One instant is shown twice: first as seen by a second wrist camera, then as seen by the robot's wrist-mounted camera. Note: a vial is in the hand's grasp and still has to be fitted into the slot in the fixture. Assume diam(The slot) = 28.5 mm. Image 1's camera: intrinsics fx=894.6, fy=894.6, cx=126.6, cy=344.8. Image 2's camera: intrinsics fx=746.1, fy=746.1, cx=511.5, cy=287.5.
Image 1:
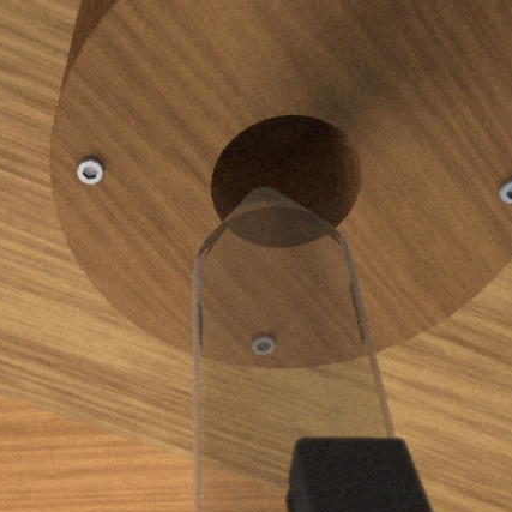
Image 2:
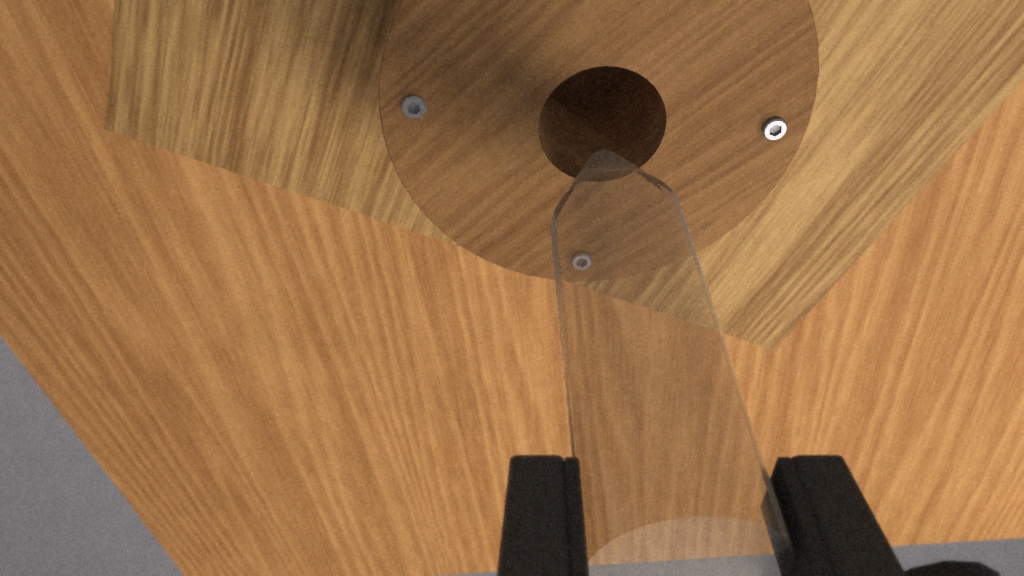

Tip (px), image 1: (263, 202)
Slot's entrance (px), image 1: (285, 184)
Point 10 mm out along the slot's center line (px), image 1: (291, 212)
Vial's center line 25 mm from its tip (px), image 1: (272, 281)
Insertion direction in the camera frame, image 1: [0.03, -0.63, 0.78]
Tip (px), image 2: (603, 162)
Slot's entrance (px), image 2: (602, 127)
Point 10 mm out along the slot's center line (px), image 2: (606, 149)
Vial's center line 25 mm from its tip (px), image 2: (617, 231)
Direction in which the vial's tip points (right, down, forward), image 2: [-0.02, -0.66, 0.75]
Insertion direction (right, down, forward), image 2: [-0.01, -0.65, 0.76]
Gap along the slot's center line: 7 mm
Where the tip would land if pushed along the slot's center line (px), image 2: (600, 146)
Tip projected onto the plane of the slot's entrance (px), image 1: (260, 183)
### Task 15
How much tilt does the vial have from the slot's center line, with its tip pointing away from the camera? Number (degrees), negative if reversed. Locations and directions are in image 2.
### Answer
-1
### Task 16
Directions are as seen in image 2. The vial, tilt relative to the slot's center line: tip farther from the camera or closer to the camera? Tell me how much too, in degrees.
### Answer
1° closer
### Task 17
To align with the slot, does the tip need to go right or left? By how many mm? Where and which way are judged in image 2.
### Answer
1 mm right
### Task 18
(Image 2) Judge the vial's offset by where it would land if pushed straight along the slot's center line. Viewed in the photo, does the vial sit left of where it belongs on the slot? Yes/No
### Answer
Yes
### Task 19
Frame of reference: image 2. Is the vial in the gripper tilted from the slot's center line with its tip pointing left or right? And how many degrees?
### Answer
0°
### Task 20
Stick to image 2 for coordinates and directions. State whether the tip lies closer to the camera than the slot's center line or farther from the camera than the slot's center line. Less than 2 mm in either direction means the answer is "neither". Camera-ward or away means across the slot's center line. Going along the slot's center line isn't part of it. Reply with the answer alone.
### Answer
Farther
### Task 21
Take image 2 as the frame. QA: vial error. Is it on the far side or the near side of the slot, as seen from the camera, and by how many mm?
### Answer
Far side, 5 mm
